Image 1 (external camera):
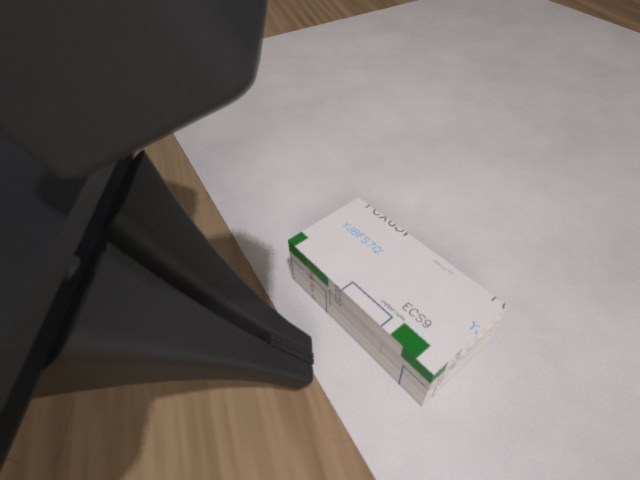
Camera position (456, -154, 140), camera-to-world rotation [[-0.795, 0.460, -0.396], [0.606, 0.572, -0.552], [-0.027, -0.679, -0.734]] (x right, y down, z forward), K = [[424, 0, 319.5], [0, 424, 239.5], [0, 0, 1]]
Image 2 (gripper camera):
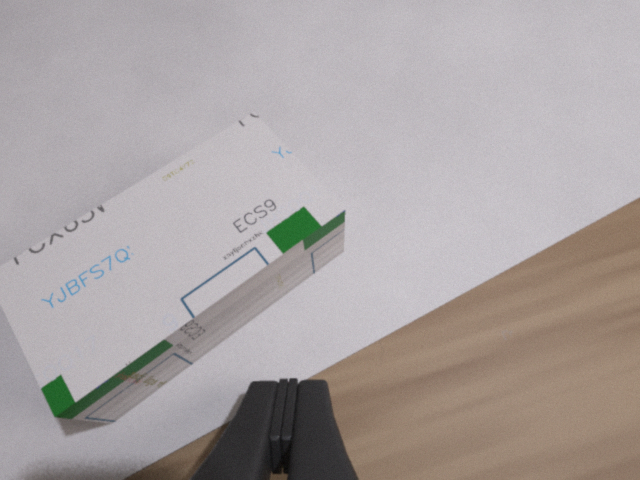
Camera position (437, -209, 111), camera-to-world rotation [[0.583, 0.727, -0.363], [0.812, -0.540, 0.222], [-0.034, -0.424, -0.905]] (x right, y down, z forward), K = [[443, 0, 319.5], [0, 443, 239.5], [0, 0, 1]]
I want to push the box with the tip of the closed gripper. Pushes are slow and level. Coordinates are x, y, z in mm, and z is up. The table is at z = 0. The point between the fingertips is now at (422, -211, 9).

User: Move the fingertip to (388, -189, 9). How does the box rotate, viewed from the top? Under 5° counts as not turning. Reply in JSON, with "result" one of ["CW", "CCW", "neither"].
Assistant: {"result": "CCW"}

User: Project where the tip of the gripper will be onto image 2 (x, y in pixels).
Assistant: (288, 227)

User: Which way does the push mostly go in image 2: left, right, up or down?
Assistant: up

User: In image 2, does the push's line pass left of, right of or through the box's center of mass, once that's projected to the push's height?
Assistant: Right of it
